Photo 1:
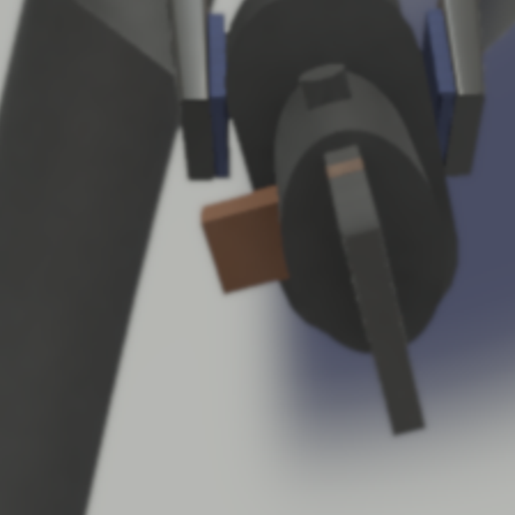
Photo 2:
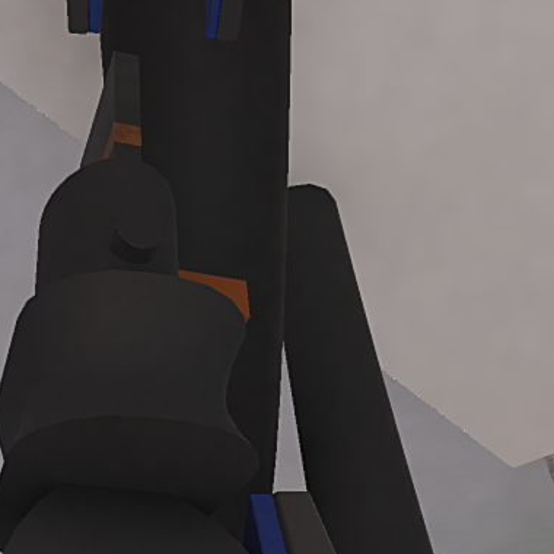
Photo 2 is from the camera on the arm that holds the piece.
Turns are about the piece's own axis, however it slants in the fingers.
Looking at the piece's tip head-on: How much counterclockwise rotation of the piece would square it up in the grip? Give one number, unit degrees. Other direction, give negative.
-14.3
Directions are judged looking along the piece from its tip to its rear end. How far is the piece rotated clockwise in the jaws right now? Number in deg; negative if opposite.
-14.3
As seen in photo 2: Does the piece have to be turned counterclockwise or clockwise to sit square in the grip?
Counterclockwise
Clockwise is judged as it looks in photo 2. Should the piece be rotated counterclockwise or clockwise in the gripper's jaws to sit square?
Counterclockwise
